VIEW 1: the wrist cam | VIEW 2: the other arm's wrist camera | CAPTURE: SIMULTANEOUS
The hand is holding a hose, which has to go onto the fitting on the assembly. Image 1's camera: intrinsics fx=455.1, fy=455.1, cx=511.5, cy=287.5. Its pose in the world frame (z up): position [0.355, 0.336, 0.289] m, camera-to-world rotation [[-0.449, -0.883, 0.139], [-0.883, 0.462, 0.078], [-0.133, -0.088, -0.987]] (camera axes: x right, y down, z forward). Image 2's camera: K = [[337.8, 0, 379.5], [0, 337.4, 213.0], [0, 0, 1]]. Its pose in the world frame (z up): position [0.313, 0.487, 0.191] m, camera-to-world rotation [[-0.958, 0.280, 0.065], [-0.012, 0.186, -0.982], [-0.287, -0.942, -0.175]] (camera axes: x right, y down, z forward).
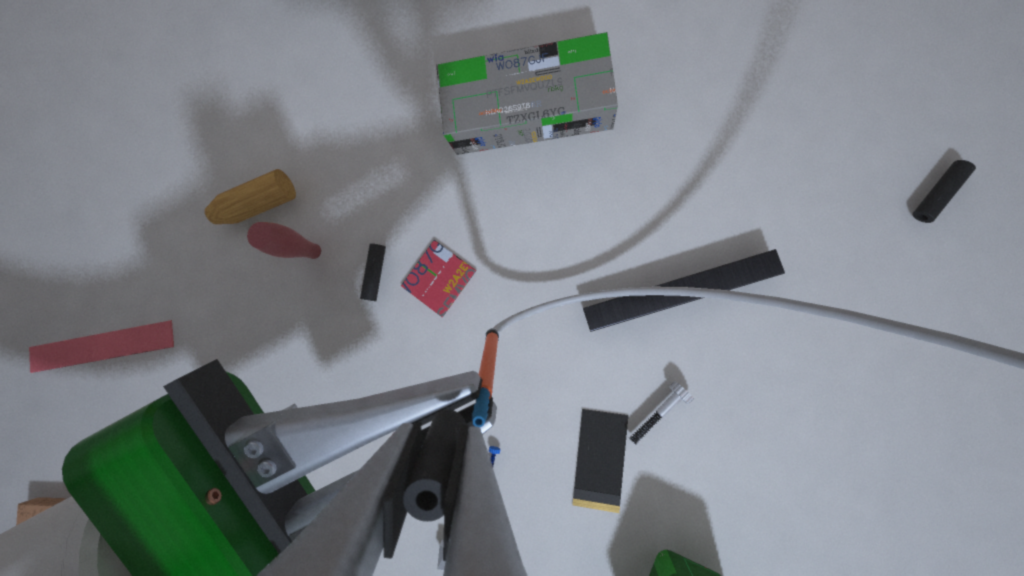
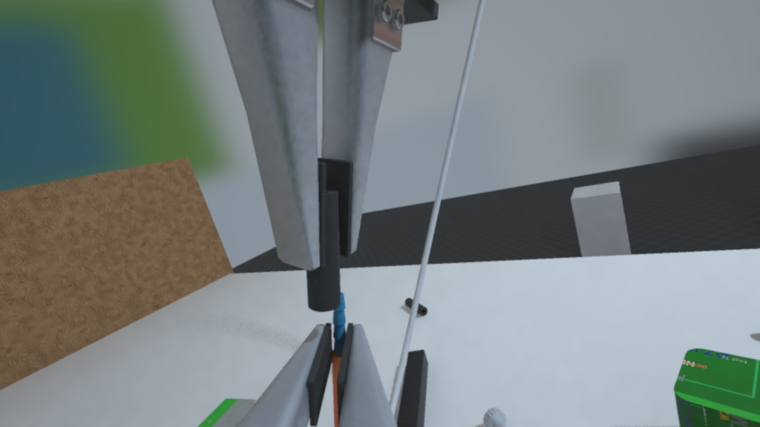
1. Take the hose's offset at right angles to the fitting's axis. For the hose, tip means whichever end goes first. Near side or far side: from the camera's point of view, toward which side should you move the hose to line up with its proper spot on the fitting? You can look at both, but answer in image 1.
Near side
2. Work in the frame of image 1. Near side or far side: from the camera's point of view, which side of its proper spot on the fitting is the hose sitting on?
Far side
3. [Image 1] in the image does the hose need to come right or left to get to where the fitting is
right
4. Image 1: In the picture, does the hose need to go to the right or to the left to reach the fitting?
It needs to go to the right.
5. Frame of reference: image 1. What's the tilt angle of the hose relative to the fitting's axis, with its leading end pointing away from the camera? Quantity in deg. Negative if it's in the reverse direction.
0
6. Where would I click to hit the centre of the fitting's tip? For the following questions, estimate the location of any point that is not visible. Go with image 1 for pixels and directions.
[478, 422]
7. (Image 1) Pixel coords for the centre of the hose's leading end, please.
[448, 425]
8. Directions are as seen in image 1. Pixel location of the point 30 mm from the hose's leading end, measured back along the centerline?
[432, 482]
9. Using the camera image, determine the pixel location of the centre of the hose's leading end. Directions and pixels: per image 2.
[324, 304]
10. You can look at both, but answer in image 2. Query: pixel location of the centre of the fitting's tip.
[338, 294]
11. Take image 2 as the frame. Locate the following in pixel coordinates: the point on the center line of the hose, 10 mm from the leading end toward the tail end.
[323, 275]
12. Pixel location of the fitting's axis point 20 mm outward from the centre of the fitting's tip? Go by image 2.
[336, 239]
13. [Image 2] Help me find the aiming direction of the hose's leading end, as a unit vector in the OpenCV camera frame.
[0.00, 0.98, 0.19]
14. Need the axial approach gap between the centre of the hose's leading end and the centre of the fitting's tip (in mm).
0.2 mm
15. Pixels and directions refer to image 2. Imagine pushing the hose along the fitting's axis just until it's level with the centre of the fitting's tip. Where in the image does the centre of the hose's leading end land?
[324, 305]
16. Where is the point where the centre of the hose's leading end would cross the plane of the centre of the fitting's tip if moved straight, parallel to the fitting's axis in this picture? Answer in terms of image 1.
[448, 425]
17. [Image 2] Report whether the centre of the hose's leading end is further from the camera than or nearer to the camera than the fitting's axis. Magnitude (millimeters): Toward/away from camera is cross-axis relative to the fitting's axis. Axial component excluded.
Nearer, 8.0 mm
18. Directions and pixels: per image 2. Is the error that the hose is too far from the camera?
No
